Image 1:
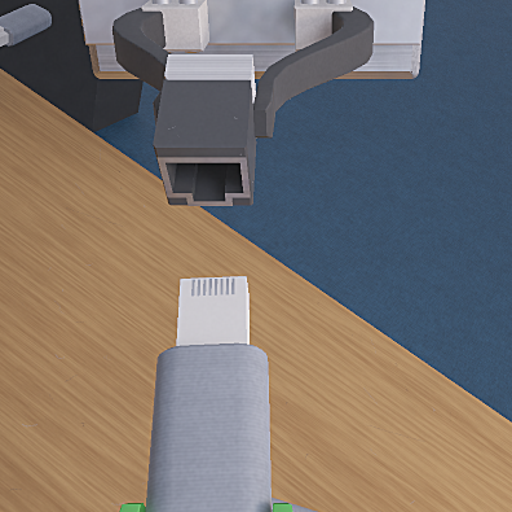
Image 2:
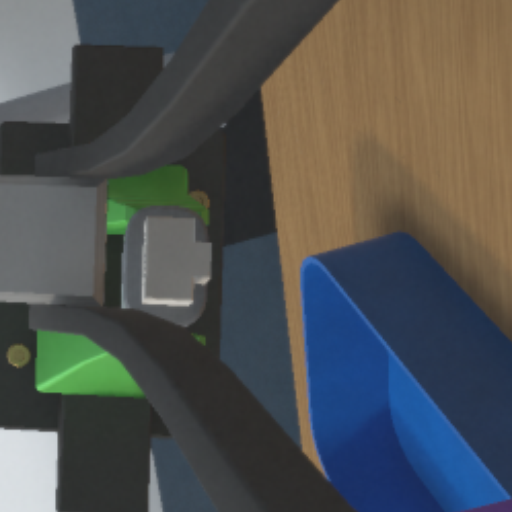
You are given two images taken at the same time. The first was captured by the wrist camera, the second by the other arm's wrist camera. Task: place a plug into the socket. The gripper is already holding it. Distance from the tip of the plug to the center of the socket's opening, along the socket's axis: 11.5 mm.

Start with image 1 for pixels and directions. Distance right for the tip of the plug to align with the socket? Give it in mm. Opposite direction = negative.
-4
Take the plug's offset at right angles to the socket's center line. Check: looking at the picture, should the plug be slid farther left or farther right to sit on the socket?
Farther left
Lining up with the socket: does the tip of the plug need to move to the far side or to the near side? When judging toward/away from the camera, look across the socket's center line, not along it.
near side
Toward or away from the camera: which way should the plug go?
Toward the camera
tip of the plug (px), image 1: (215, 287)
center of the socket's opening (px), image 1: (205, 178)
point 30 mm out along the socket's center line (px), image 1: (189, 330)
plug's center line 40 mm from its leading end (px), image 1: (209, 509)
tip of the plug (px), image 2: (169, 258)
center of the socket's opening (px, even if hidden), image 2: (50, 245)
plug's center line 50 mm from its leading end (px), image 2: (157, 279)
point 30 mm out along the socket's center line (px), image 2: (58, 251)
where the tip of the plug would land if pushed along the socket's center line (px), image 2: (173, 256)
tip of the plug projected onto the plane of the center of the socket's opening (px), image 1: (220, 236)
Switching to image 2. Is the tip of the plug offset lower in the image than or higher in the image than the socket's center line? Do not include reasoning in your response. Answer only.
lower
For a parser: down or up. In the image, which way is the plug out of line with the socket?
down
